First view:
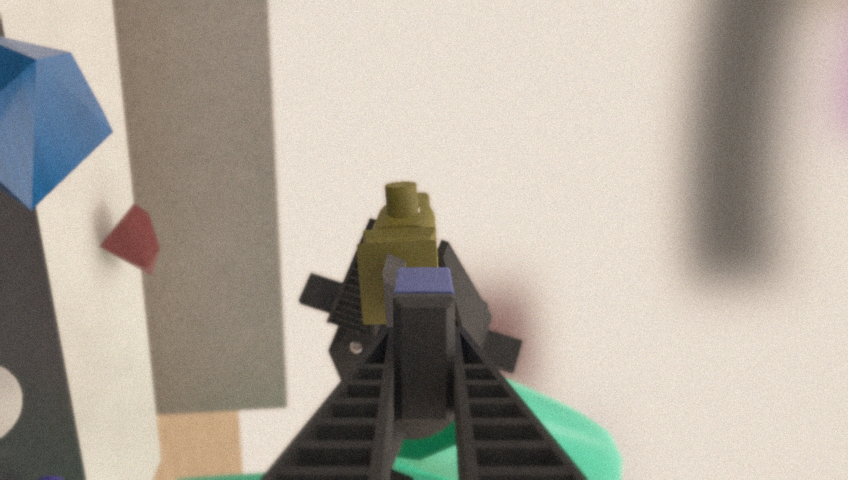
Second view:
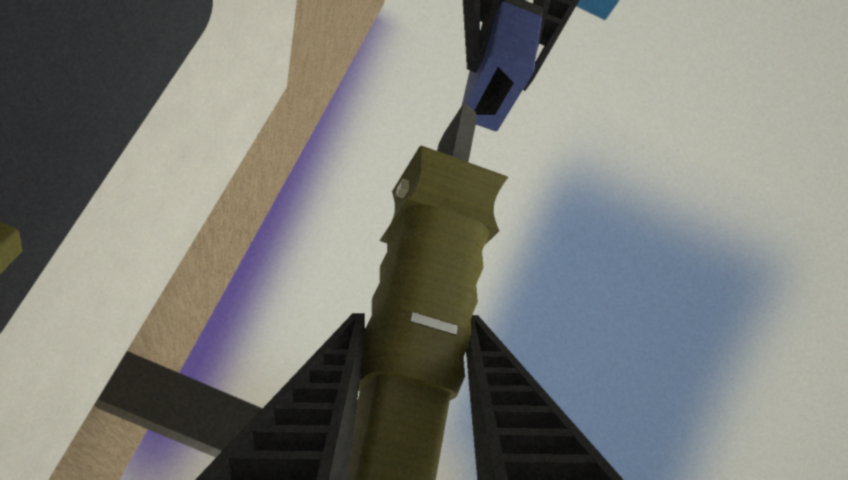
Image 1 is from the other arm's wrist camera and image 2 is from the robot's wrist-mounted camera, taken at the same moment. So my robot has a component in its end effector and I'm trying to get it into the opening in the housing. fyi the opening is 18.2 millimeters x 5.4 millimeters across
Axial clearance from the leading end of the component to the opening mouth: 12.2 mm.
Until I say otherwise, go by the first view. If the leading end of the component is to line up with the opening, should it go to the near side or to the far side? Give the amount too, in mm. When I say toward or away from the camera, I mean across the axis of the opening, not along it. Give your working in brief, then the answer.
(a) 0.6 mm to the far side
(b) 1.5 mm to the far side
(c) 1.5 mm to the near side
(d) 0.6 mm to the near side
The first view: tip at (393, 309), opening at (423, 322)
The second view: tip at (460, 120), opening at (494, 95)
Let g be the gap along the axis, d the offset away from the first view's camera, and s the offset to the right in the first view
s ≈ -6.9 mm
In the first view it looks 2.9 mm out along the axis: 0.31 g - 0.95 d - 0.08 s = 2.9
In the second view it looks 6.9 mm out along the axis: 0.71 g - 0.7 d + 0.11 s = 6.9
Solving: g = 12.3 mm, d = 1.5 mm
So: c

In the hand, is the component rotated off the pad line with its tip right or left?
Right

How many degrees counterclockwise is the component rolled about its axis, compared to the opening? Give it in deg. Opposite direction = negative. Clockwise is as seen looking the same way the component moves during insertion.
-3

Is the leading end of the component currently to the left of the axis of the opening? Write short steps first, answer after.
Tip at (393, 309), opening at (423, 322)
Gap along the axis ≈ 12.2 mm
Pushed straight in, it lands at (390, 326)
Its miss has a component of 32.6 px left
Scale that way ≈ 4.74 px/mm
Offset = 32.6 / 4.74 = 6.9 mm
So: Yes

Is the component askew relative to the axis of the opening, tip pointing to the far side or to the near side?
Far side

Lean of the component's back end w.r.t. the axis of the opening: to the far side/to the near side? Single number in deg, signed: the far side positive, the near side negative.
-5

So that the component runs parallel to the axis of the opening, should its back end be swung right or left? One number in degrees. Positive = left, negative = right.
+1
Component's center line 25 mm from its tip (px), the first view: (400, 274)
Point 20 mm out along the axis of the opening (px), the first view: (423, 296)
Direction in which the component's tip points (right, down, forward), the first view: [-0.03, 0.27, -0.96]
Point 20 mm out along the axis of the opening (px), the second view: (482, 157)
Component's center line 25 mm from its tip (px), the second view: (441, 212)
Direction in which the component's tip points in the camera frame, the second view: [0.19, -0.87, 0.45]
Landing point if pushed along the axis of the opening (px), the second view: (468, 83)
